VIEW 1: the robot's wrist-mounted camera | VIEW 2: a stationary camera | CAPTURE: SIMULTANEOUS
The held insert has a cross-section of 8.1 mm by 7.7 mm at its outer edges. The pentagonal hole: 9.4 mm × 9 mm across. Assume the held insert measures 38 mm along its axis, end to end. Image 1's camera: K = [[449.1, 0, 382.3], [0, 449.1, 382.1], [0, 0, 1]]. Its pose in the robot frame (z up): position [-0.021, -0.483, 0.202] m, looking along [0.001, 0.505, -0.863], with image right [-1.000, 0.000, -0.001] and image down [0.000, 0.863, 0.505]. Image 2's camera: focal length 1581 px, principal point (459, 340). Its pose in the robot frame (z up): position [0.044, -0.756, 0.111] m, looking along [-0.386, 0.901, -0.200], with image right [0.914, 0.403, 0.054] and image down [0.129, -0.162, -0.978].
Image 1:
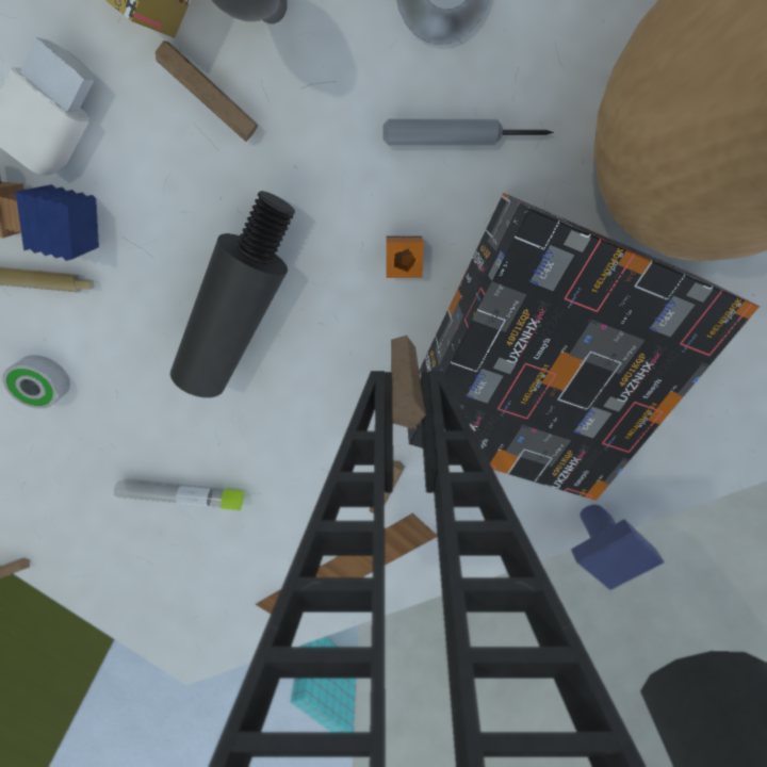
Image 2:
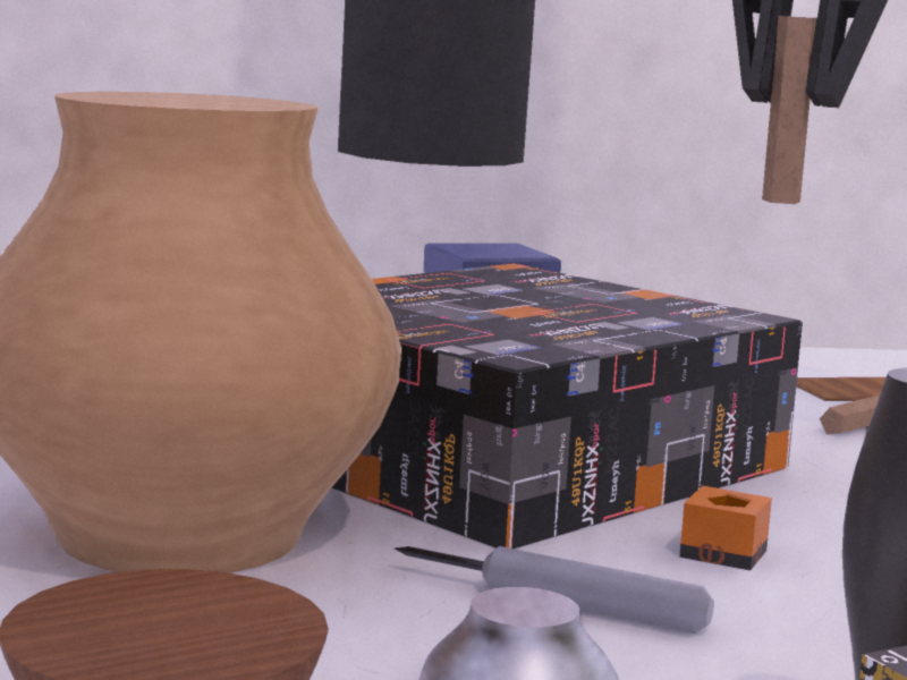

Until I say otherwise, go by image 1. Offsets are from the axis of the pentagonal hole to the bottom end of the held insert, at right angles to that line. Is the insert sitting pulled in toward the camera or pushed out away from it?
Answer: Pushed out away from the camera, 8.9 mm.
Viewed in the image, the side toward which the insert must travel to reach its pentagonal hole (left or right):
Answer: Right
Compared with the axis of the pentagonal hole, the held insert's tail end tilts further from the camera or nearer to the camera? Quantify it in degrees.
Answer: nearer, 1 degree
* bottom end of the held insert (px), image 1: (401, 346)
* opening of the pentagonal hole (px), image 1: (404, 260)
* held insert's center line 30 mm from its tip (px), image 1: (406, 396)
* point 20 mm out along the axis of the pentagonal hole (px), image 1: (406, 274)
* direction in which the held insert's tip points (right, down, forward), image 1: [0.00, -0.49, 0.87]
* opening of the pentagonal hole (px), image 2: (728, 500)
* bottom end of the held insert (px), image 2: (781, 201)
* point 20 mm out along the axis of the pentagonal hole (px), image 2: (736, 410)
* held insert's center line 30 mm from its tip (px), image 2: (795, 57)
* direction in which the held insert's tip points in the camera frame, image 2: [-0.05, 0.97, 0.22]
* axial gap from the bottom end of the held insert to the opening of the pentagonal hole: 64.1 mm
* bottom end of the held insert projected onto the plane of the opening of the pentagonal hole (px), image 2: (753, 491)
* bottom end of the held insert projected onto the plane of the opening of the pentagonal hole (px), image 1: (396, 282)
